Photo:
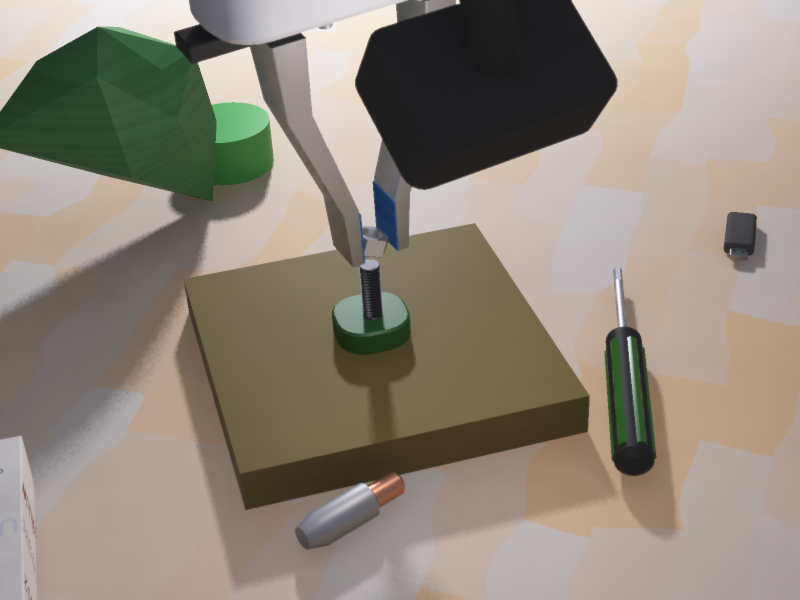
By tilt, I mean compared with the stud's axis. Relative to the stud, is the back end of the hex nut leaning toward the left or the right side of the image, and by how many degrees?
Toward the right side, 17 degrees
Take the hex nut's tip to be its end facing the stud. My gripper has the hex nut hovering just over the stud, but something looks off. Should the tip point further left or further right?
Further right.
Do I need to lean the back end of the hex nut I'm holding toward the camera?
Yes.
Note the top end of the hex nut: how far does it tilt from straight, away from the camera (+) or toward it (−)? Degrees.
9°
